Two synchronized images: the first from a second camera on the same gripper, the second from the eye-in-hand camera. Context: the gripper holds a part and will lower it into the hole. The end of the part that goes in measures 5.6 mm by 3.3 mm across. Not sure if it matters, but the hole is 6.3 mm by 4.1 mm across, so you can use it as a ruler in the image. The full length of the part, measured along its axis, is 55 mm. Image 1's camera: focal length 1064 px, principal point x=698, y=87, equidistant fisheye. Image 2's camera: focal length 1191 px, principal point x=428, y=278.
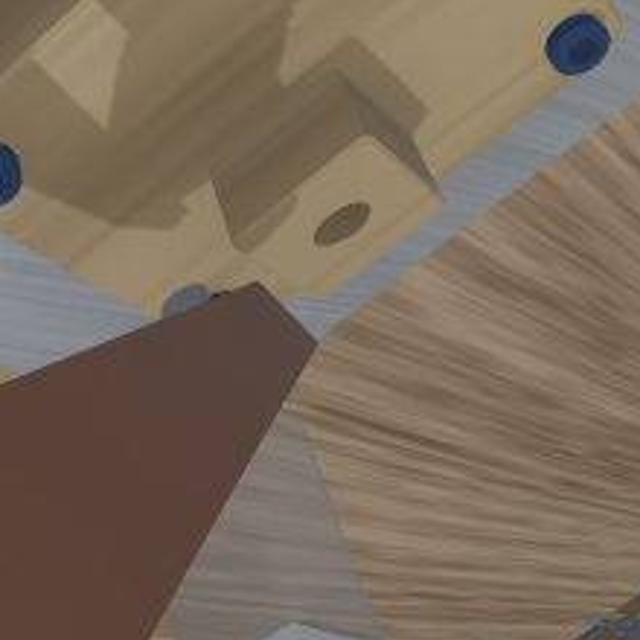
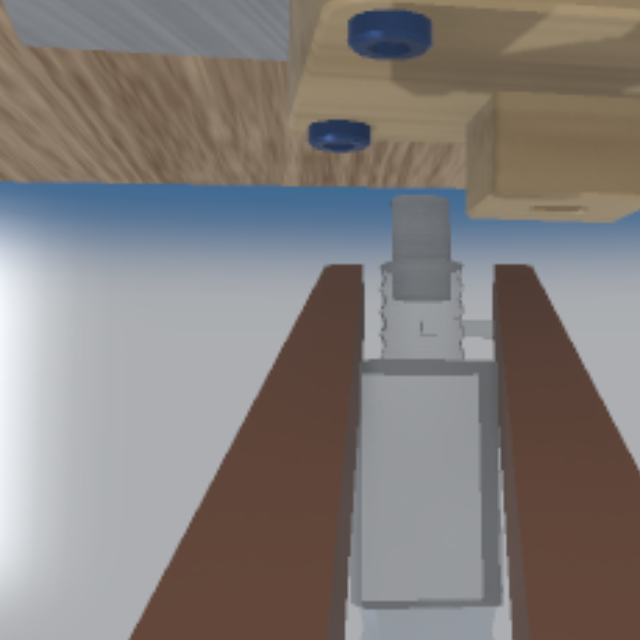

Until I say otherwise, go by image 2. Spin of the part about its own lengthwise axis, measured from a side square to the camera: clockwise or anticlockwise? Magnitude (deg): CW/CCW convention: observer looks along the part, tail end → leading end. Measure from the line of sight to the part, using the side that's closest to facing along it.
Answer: 11° clockwise
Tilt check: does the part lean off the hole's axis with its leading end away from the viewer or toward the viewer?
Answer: Away
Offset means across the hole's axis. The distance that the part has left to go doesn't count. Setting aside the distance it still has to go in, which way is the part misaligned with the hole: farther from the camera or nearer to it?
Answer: Nearer
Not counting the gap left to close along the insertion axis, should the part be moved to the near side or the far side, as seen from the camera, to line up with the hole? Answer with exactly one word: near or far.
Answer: far
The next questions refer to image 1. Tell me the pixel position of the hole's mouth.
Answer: x=342, y=225
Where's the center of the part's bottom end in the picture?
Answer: x=184, y=301
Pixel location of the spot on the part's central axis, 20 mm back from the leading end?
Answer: x=229, y=480
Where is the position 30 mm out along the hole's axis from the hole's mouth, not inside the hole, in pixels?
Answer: x=472, y=497
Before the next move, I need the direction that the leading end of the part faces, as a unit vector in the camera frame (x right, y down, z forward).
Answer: [-0.48, -0.58, 0.66]
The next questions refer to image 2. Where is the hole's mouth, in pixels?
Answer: x=559, y=209
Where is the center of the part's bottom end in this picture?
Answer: x=420, y=199
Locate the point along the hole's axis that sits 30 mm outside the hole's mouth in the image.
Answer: x=563, y=509
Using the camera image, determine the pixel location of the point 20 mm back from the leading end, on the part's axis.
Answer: x=423, y=411
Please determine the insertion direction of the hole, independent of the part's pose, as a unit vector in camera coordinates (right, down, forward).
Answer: [0.00, -0.99, 0.12]
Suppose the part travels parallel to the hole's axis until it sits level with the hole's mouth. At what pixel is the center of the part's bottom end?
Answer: x=420, y=192
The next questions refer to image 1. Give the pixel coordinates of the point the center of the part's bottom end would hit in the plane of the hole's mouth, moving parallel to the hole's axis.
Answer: x=182, y=296
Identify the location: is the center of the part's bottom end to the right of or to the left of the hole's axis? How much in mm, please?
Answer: 16 mm left
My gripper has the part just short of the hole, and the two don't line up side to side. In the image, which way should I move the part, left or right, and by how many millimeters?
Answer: Right, 16 mm
